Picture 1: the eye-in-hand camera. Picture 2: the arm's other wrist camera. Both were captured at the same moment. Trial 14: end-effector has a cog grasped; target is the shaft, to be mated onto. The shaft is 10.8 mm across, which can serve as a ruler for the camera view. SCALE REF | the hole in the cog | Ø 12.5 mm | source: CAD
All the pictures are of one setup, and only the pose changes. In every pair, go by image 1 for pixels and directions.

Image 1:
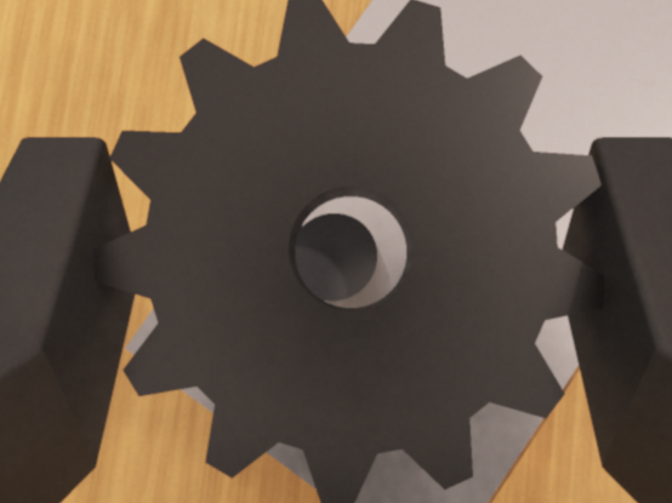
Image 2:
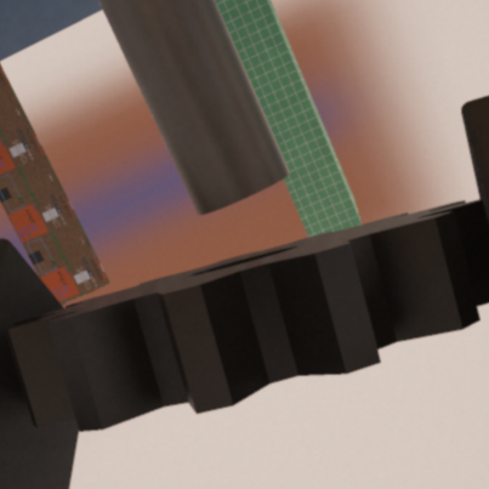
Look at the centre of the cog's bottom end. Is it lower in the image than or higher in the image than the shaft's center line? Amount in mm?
0.9 mm lower
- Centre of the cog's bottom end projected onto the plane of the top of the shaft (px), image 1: (357, 263)

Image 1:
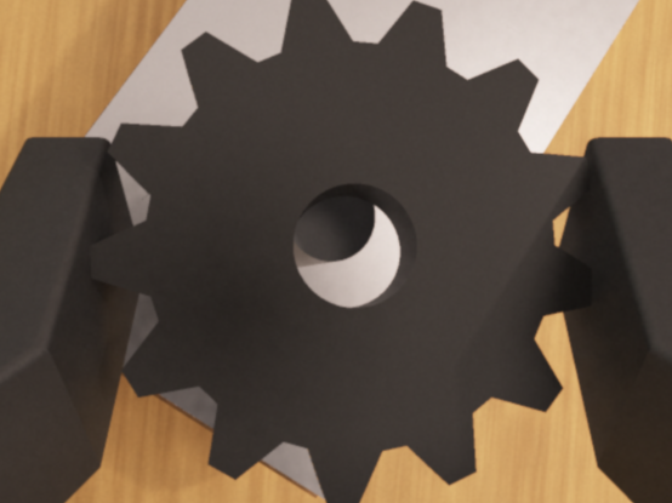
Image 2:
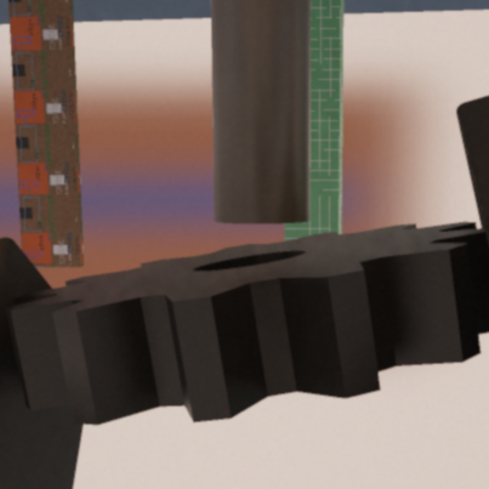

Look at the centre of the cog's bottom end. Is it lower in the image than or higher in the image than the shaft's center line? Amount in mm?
4.4 mm lower
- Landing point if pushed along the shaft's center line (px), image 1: (335, 253)

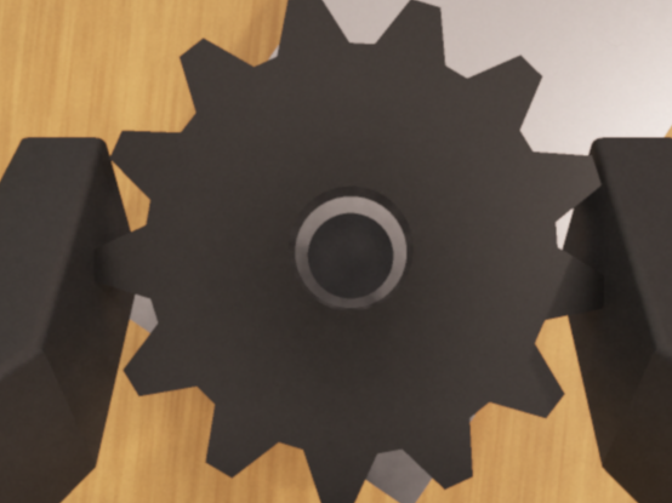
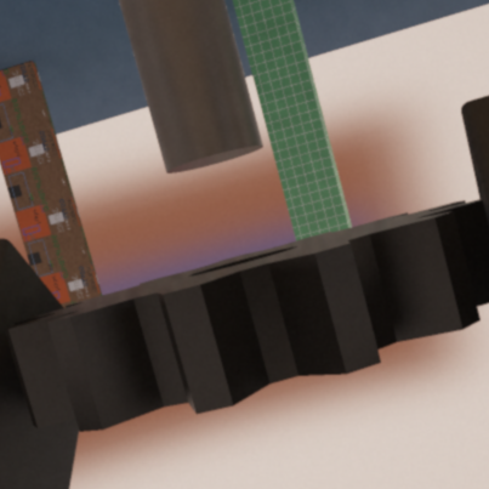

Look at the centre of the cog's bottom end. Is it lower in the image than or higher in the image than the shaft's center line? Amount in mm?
0.0 mm
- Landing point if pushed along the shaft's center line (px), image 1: (350, 255)

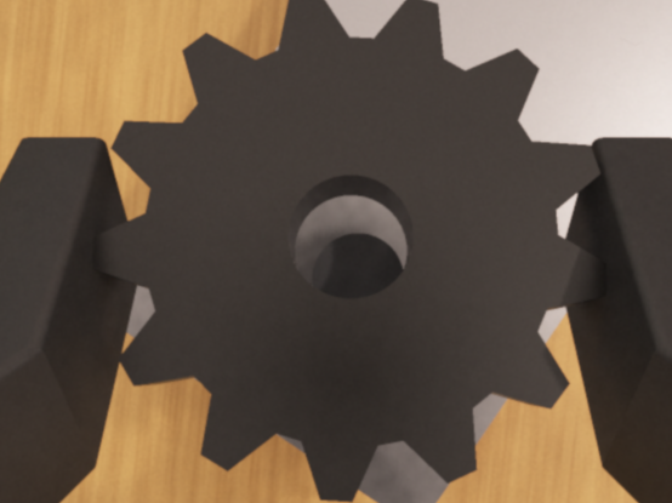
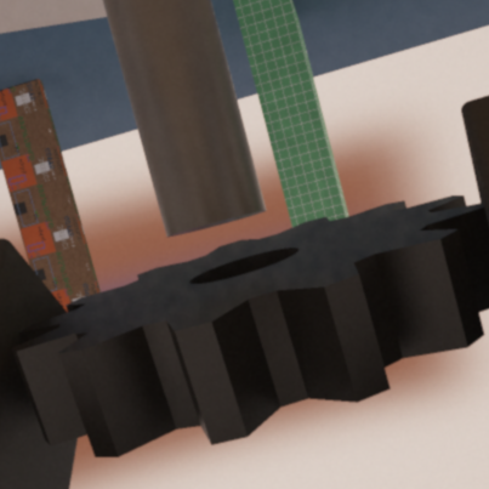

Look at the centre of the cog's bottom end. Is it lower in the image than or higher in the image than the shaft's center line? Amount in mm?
3.3 mm higher
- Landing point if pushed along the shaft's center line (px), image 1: (350, 251)

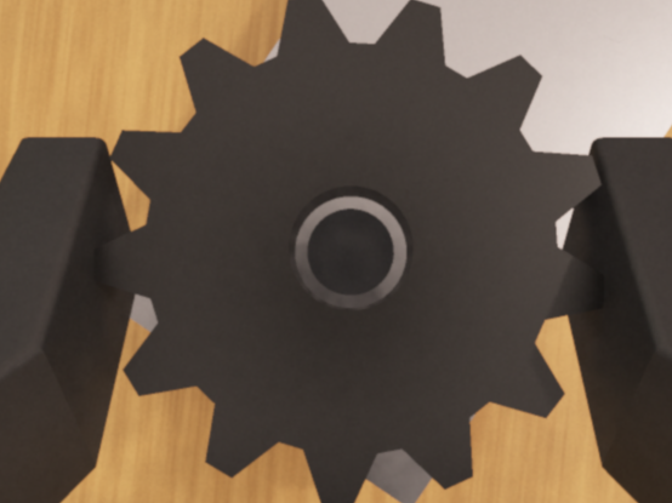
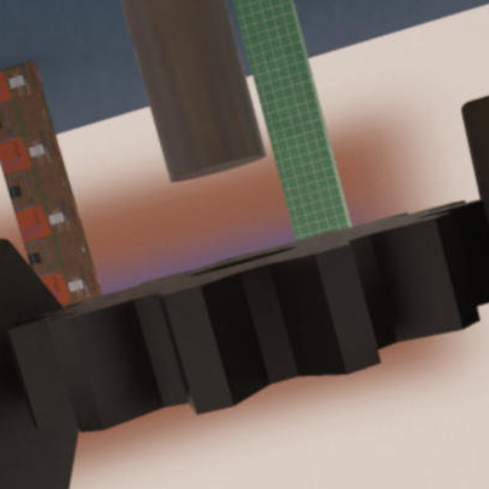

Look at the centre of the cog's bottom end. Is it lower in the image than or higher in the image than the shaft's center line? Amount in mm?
0.4 mm lower
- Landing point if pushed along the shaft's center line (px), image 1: (350, 255)
